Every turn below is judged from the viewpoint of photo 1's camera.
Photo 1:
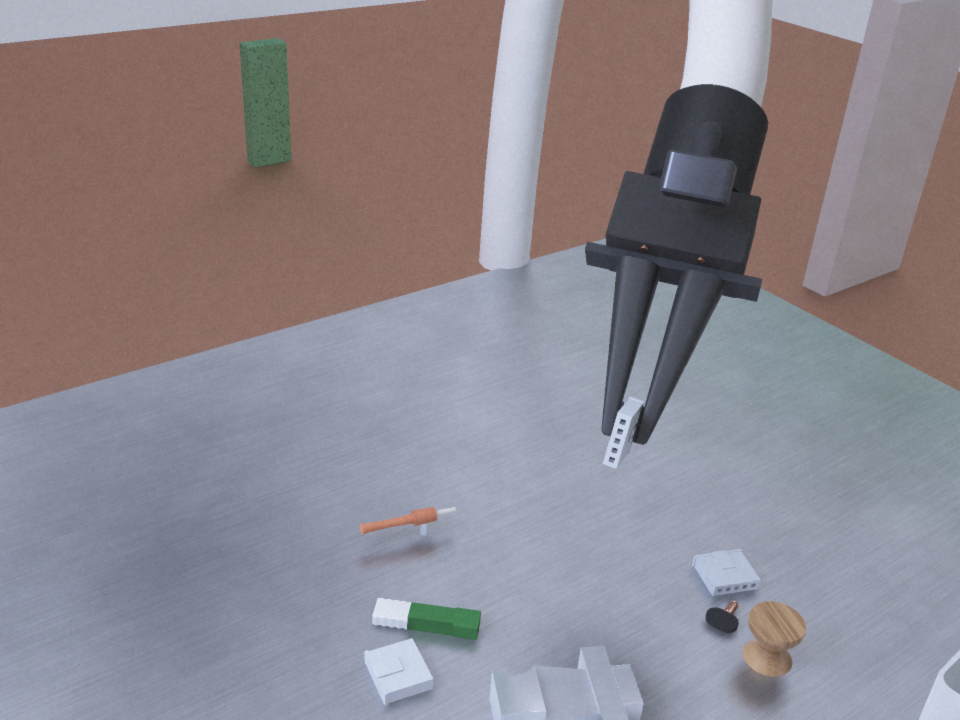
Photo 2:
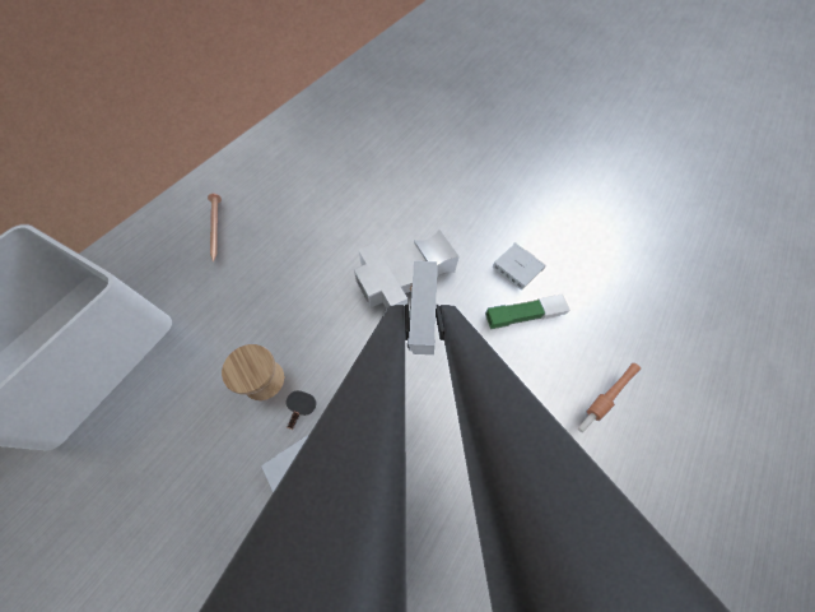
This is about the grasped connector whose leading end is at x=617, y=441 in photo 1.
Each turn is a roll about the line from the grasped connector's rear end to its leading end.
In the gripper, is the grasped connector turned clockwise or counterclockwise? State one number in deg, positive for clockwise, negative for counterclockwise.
4.1

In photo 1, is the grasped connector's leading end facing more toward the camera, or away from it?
Toward
